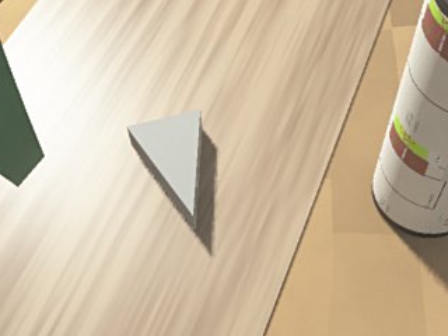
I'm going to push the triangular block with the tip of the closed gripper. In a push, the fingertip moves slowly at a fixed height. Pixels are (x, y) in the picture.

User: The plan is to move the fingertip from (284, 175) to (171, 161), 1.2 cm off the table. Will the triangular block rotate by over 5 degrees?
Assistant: Yes.
